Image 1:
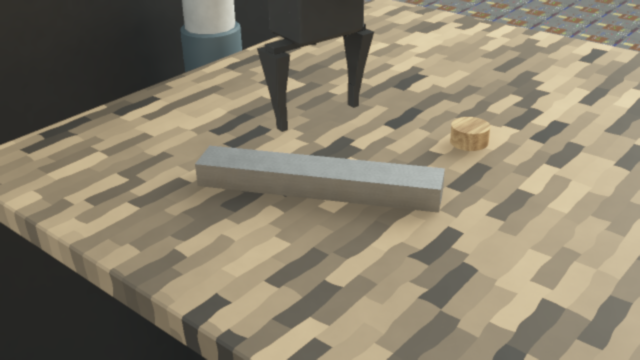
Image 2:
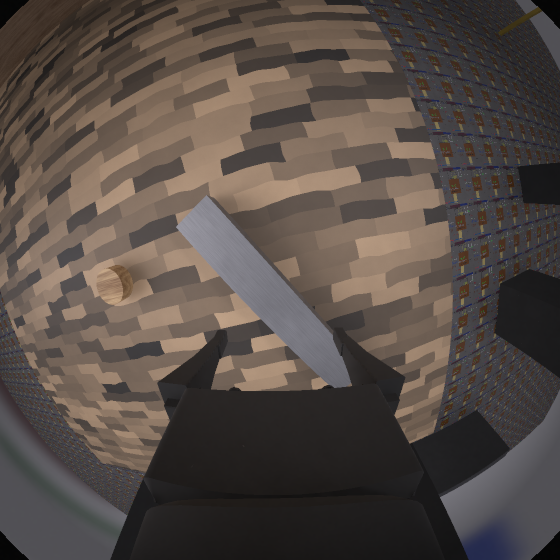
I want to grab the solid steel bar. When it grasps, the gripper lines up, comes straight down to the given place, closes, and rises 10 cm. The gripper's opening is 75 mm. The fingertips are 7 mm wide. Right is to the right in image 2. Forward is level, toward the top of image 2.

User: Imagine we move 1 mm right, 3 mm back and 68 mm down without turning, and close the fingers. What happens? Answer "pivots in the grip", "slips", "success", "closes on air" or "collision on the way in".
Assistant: slips

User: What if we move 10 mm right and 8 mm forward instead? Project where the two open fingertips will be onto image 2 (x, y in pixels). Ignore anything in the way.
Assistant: (241, 325) and (348, 322)

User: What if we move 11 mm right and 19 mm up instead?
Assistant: (238, 350) and (355, 346)
